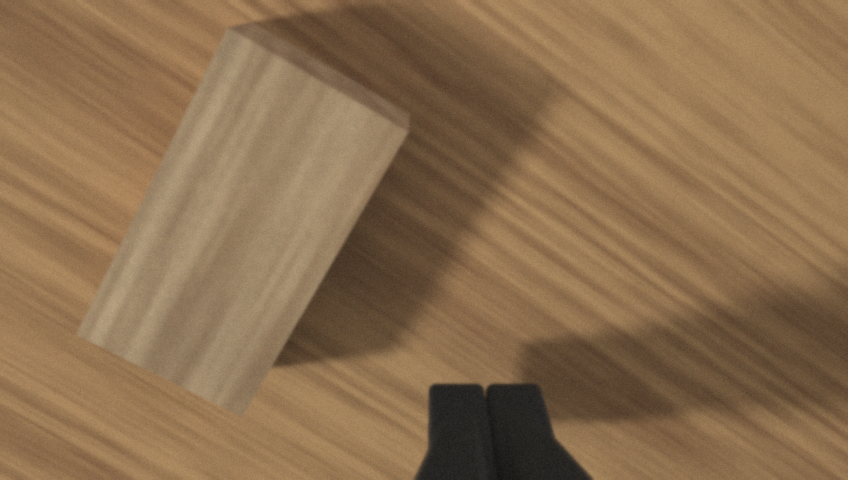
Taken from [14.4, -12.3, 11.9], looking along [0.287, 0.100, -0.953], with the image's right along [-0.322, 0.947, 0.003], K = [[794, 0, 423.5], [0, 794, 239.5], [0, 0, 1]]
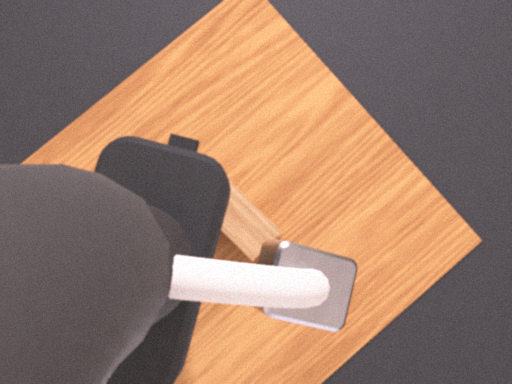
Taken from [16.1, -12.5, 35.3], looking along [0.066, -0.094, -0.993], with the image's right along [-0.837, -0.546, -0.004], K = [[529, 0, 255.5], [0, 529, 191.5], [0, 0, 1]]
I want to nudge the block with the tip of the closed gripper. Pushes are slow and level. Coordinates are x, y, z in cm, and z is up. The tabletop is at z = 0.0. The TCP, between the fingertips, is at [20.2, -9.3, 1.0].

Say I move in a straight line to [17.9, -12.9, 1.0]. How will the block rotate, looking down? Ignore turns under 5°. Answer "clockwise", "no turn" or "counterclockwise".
counterclockwise

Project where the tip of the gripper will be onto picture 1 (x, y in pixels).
[296, 218]

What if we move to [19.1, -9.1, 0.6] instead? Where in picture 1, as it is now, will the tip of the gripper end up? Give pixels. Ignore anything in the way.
[516, 356]
